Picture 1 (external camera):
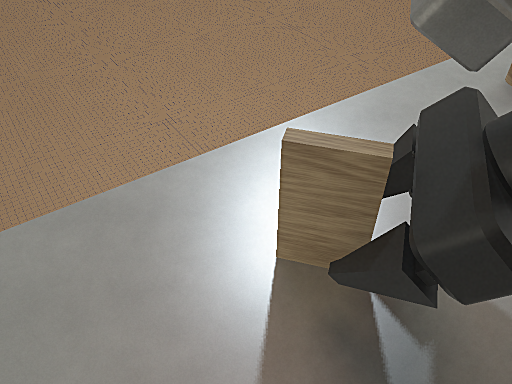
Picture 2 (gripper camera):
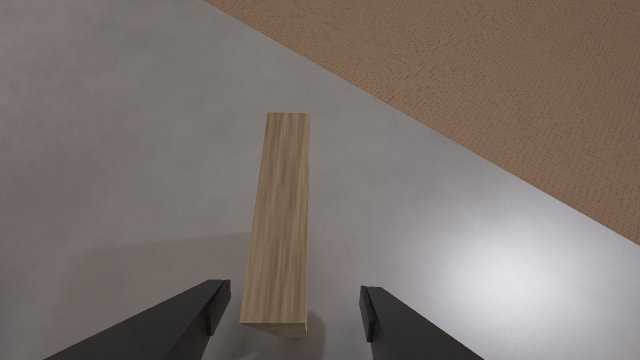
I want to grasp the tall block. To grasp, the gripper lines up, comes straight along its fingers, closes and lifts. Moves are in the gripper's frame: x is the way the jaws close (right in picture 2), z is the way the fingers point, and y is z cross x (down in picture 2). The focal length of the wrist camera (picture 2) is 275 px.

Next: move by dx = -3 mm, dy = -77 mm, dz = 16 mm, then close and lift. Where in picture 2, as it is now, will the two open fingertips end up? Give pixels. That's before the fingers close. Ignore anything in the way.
(231, 109) and (362, 116)

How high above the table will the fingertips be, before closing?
70 mm

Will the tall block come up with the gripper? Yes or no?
Yes

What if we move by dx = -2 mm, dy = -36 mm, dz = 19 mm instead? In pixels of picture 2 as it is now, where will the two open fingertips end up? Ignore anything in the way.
(236, 197) and (355, 202)

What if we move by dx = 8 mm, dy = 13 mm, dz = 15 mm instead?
(257, 294) and (369, 299)

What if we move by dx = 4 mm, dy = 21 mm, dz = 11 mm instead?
(247, 313) and (361, 318)
